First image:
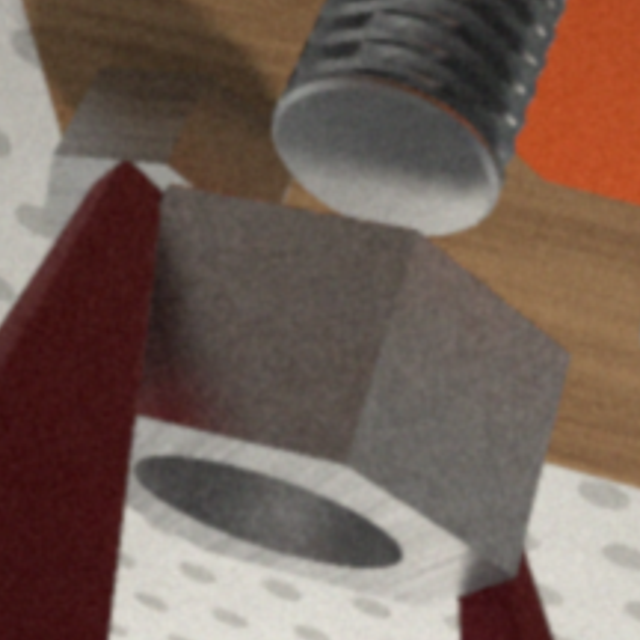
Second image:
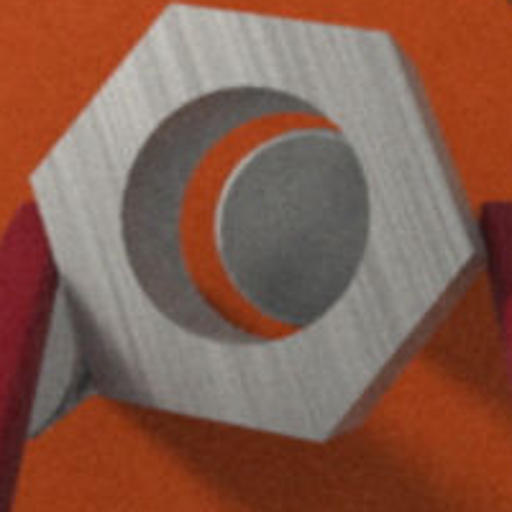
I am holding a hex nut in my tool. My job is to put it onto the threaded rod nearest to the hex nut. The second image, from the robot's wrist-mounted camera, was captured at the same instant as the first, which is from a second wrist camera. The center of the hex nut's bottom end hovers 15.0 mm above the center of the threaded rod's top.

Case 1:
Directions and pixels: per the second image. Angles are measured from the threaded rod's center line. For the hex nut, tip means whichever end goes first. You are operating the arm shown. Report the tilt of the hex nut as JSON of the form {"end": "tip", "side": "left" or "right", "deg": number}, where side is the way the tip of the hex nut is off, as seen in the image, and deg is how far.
{"end": "tip", "side": "right", "deg": 8}
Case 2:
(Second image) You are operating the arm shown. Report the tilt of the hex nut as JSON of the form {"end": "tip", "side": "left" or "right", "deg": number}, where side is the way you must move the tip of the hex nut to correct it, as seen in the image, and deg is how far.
{"end": "tip", "side": "left", "deg": 8}
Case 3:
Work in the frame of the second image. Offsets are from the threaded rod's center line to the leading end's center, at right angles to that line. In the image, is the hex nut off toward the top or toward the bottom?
Top
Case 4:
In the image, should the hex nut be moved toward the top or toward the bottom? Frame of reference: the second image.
Bottom
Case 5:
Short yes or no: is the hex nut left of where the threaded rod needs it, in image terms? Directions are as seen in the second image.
Yes
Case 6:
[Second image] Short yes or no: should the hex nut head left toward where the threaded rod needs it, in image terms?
No
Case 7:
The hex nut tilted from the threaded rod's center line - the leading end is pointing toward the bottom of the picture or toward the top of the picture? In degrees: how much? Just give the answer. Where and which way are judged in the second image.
6° down
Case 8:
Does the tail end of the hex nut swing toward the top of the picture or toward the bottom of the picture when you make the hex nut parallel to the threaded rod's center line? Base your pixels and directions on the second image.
down
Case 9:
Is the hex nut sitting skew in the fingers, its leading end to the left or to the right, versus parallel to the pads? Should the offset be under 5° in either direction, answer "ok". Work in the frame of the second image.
right
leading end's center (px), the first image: [335, 302]
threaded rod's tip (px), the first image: [381, 165]
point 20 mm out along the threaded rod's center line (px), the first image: [312, 336]
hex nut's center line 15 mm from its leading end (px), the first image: [285, 455]
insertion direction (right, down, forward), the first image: [0.33, -0.73, 0.59]
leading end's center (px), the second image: [288, 225]
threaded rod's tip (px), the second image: [311, 228]
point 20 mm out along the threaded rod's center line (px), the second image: [299, 237]
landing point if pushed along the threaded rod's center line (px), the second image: [298, 219]
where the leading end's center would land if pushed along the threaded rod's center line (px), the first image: [385, 177]
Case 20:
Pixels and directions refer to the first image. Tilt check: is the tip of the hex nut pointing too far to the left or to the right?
left
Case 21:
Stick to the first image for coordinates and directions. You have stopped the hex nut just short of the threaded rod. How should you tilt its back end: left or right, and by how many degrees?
Left, 4°
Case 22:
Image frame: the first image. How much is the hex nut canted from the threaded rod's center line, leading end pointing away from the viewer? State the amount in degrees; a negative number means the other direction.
-9
